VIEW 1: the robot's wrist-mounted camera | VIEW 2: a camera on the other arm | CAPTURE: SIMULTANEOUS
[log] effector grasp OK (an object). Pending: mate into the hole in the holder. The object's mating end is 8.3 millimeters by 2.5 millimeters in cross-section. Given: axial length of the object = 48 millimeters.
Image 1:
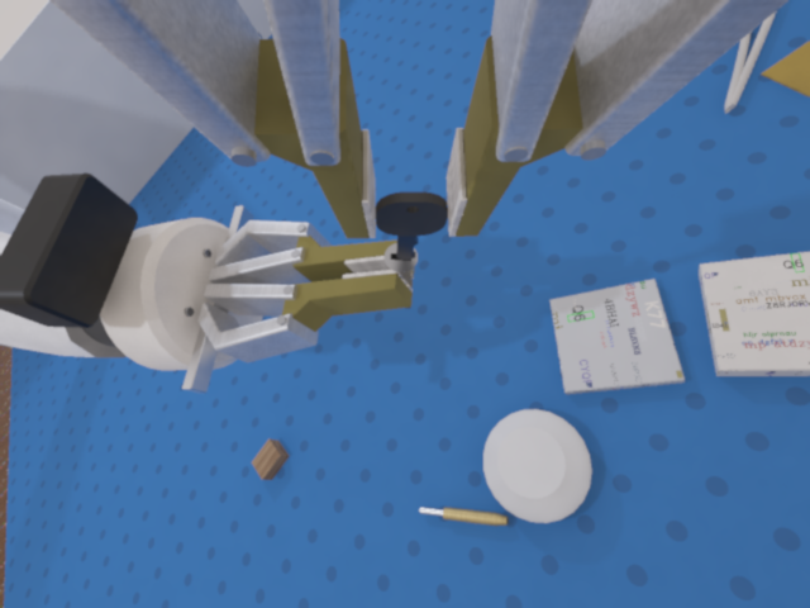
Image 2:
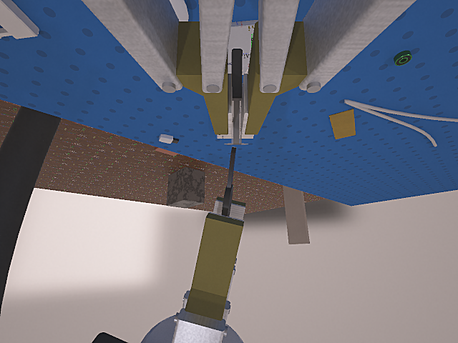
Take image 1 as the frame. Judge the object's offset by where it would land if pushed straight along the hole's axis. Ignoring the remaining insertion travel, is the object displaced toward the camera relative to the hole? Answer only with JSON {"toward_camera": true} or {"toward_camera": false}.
{"toward_camera": true}
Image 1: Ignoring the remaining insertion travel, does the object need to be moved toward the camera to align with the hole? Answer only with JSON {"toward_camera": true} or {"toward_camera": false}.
{"toward_camera": false}
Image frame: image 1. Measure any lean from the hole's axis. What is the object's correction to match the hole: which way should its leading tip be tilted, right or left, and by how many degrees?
Right, 2 degrees
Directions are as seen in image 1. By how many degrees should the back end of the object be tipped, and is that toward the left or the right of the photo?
2°, toward the left.
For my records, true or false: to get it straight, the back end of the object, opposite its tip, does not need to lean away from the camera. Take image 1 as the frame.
False
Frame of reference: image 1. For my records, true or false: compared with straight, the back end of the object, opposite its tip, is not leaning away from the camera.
True
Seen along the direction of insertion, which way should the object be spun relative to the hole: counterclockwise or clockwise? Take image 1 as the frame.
It should be spun clockwise.
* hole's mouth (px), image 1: (401, 257)
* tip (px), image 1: (406, 257)
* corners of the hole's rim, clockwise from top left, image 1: (390, 253), (411, 254), (411, 261), (390, 259)
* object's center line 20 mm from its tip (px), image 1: (408, 236)
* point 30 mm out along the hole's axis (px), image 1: (401, 215)
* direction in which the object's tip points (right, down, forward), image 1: [-0.05, 0.28, 0.96]
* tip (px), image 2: (234, 147)
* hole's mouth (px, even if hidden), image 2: (236, 143)
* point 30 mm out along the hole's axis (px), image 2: (235, 193)
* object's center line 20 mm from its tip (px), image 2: (230, 179)
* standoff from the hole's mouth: 2.0 mm
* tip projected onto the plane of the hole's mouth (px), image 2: (234, 143)
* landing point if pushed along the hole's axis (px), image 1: (406, 259)
